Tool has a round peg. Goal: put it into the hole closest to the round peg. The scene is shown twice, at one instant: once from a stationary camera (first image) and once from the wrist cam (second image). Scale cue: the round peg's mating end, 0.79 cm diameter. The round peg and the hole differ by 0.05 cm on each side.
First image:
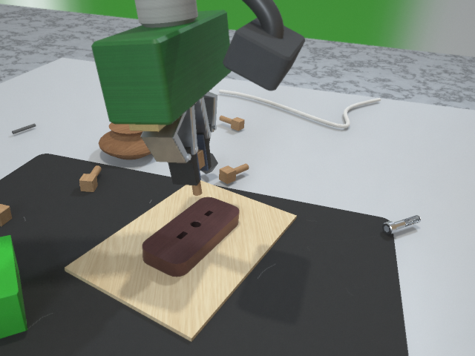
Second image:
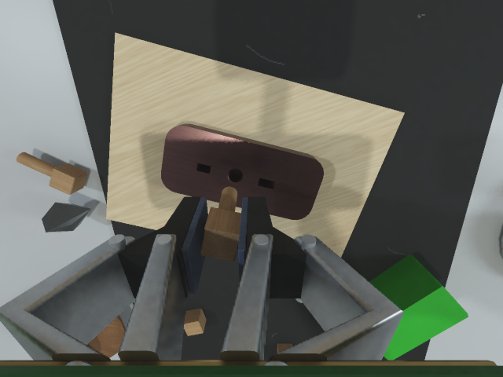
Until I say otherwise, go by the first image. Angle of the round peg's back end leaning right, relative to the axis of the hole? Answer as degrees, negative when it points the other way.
-9
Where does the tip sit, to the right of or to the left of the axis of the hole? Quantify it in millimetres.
Right, 0.7 mm
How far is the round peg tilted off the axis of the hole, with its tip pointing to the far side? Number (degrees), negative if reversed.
-3
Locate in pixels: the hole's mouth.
(195, 223)
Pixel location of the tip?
(197, 193)
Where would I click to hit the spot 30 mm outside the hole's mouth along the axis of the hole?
(196, 195)
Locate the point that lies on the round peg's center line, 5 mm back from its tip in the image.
(196, 188)
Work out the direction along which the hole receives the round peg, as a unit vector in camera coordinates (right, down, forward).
[-0.07, 0.87, 0.49]
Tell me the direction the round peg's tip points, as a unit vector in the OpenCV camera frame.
[0.09, 0.89, 0.46]
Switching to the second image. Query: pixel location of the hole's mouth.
(235, 176)
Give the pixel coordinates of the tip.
(229, 193)
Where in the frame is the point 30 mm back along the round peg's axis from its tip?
(222, 230)
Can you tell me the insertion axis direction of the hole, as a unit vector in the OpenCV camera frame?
[0.01, -0.34, 0.94]
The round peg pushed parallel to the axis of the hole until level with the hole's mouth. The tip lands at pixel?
(235, 175)
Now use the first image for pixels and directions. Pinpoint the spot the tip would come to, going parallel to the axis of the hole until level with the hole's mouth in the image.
(196, 224)
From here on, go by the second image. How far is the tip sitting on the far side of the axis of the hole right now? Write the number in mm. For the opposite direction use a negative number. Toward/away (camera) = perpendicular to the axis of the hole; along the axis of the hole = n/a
-0.7
